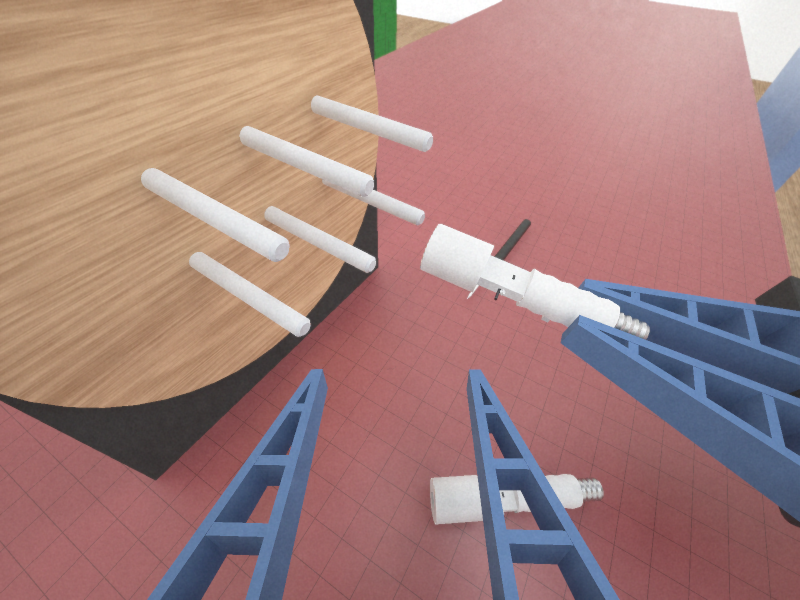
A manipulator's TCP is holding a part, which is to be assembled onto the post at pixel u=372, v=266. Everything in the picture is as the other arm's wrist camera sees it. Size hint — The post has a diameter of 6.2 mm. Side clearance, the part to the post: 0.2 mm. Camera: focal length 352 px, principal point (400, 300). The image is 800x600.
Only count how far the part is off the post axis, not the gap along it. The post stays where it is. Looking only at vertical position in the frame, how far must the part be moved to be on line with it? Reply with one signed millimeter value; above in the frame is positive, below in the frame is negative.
-14.8 mm
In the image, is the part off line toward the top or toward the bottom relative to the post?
Toward the top
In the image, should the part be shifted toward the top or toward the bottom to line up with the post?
Toward the bottom
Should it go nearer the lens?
Yes
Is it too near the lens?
No
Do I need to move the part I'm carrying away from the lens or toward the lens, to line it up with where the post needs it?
I need to move it toward the lens.
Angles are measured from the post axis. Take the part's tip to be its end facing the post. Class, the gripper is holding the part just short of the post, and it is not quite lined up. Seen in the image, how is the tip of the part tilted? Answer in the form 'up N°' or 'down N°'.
down 2°
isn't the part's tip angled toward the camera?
yes
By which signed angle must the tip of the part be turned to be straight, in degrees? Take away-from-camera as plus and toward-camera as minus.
+11°
